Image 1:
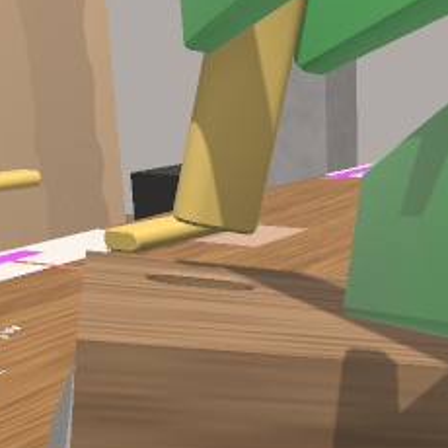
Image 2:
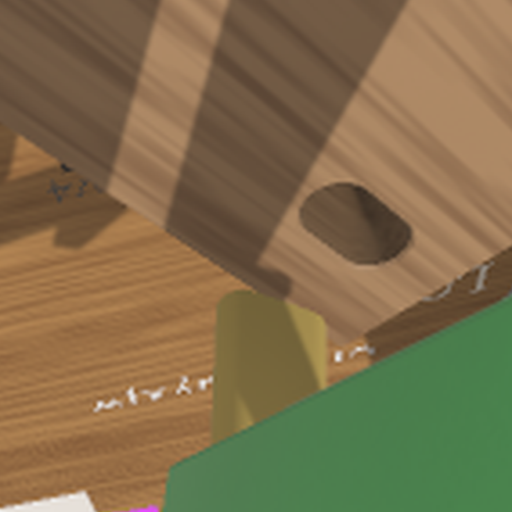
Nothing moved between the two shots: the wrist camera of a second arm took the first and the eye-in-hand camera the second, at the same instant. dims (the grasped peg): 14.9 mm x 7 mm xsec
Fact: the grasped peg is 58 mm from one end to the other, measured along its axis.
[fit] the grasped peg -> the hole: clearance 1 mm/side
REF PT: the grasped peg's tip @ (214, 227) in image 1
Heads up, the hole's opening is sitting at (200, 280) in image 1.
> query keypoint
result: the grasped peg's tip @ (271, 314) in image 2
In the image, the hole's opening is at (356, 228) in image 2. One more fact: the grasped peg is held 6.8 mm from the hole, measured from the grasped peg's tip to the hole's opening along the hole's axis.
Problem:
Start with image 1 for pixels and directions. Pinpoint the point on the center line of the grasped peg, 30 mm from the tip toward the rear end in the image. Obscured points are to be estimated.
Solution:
(251, 47)
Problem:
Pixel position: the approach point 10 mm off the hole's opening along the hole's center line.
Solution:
(206, 218)
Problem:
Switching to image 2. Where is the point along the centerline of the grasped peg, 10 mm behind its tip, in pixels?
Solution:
(270, 376)
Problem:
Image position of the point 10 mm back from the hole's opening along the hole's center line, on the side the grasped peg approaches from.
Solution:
(364, 293)
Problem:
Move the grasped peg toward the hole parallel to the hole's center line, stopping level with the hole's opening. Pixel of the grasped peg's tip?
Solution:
(267, 272)
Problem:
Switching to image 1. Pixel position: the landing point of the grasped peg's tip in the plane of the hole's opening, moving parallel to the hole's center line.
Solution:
(210, 266)
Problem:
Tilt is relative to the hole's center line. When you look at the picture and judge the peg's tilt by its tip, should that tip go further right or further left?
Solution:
The tip should go further right.
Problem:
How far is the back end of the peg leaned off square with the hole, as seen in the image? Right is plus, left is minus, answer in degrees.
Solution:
6°
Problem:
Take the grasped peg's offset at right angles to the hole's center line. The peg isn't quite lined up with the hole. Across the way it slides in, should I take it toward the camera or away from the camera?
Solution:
toward
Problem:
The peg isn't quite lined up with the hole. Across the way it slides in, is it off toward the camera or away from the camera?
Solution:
away
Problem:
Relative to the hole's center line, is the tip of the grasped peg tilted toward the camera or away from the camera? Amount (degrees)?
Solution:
toward, 2 degrees
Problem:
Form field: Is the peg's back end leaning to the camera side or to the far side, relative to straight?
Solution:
The back end leans 2° to the far side.
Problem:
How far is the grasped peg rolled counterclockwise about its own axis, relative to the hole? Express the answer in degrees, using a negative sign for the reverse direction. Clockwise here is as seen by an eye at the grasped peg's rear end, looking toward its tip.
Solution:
21
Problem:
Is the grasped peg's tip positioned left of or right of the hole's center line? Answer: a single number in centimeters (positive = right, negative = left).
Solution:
0.1
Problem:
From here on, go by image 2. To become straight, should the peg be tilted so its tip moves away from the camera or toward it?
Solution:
It should be tilted so its tip moves toward the camera.
